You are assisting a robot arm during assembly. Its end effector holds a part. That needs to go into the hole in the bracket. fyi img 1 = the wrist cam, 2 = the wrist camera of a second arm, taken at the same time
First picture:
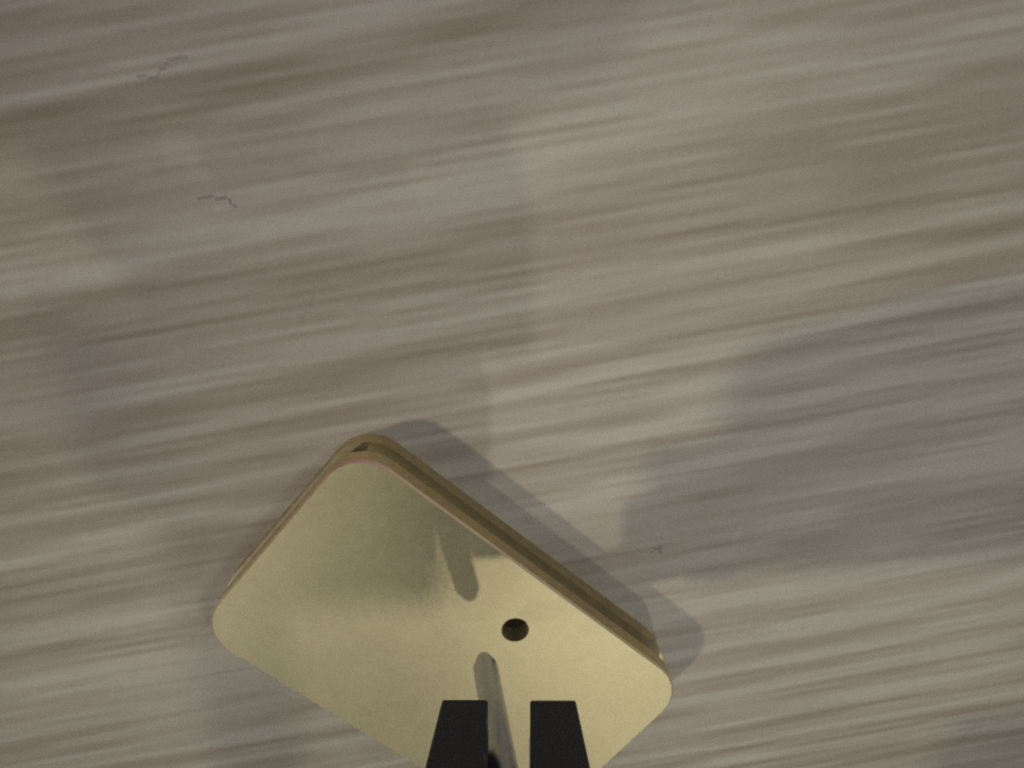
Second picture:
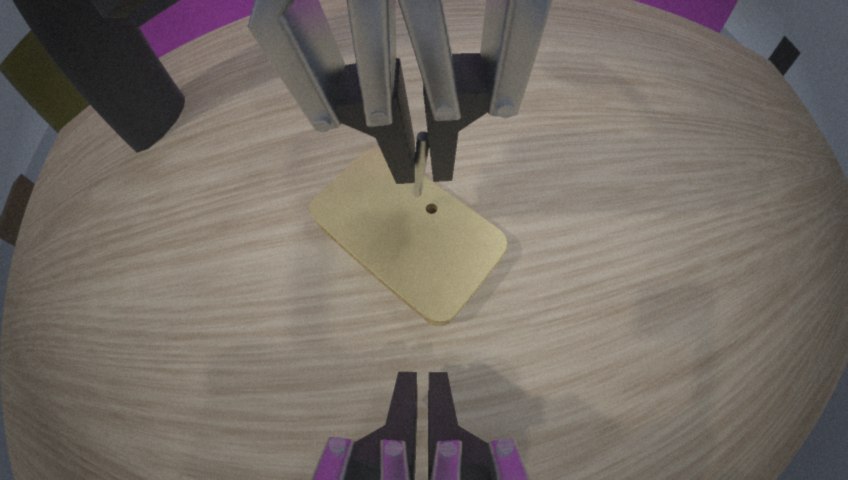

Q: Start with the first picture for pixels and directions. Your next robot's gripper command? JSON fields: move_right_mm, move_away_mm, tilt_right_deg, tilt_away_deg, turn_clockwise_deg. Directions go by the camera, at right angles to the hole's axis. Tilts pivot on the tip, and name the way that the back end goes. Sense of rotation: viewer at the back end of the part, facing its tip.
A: {"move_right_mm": 6.2, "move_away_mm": 1.7, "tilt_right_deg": -6, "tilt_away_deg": 0, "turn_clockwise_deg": 0}
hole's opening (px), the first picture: (515,629)
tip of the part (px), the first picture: (483,657)
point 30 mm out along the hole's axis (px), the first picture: (527,755)
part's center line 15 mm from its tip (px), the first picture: (494,720)
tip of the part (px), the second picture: (416,195)
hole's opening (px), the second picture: (431,208)
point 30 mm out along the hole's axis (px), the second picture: (431,168)
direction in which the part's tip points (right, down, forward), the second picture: [-0.08, 0.38, 0.92]
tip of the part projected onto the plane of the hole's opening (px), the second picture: (417,206)
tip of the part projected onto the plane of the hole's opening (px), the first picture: (482,624)
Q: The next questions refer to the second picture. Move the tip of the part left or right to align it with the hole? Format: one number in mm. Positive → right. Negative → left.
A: 6.2
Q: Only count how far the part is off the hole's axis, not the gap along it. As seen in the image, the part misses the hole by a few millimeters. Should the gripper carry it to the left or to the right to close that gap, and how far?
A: To the right, 6.2 mm
